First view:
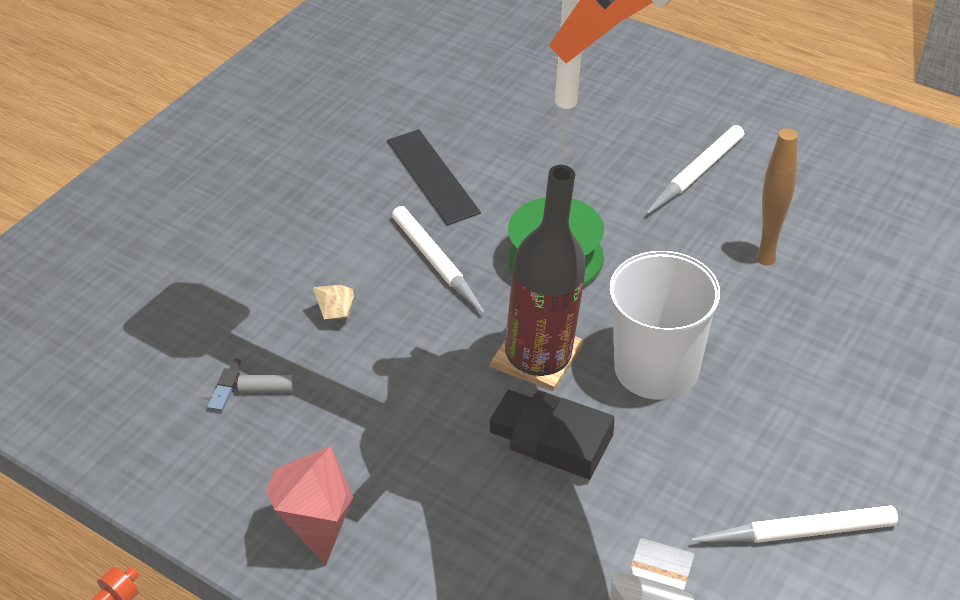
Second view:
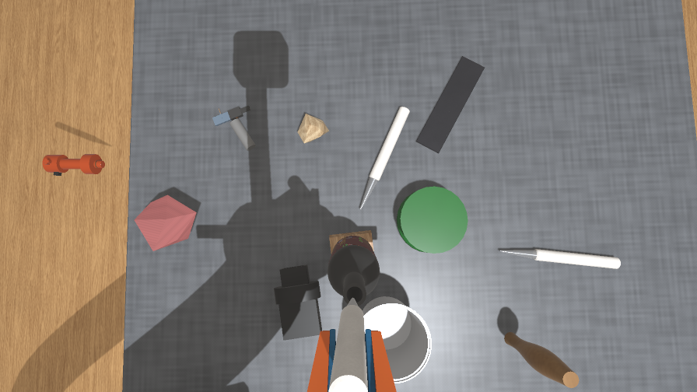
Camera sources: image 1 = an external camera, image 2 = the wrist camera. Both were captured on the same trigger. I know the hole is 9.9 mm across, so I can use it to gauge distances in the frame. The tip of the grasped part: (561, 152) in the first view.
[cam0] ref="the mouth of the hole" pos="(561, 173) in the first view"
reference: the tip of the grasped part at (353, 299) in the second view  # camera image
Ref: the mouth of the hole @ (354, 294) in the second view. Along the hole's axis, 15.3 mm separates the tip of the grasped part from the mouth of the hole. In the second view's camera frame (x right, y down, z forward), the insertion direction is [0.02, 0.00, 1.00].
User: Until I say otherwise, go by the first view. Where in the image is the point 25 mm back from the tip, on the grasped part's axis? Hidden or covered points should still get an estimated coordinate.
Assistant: (564, 115)
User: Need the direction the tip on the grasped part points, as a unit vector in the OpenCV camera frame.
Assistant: [-0.02, 0.66, 0.75]
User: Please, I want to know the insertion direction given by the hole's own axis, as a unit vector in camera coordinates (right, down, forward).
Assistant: [-0.05, 0.66, 0.75]
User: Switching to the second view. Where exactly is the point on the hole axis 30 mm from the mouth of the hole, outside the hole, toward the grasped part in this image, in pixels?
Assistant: (355, 309)
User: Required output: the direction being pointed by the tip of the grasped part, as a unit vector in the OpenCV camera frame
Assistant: [0.04, 0.03, 1.00]
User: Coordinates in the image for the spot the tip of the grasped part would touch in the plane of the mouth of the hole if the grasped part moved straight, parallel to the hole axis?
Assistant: (352, 292)
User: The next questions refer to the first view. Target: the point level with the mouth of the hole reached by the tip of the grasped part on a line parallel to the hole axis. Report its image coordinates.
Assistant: (558, 173)
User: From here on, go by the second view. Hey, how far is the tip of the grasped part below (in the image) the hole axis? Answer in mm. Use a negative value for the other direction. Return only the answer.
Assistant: -1.3
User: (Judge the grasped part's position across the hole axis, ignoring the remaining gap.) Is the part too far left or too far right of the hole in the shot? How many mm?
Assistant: Left, 1.1 mm
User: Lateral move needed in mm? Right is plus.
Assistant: 1.1 mm
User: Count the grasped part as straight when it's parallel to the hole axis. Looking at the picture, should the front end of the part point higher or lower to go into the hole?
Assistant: higher
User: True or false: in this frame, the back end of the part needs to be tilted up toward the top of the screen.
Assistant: False
